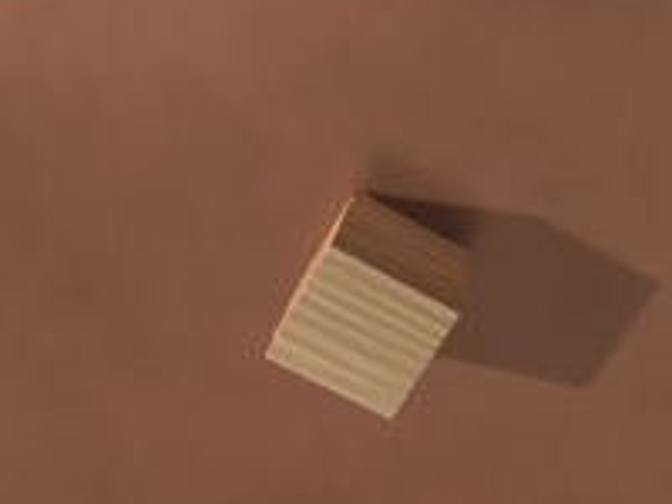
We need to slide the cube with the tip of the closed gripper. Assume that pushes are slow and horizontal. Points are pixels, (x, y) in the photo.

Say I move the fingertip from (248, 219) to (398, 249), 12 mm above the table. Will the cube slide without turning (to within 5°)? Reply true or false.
false
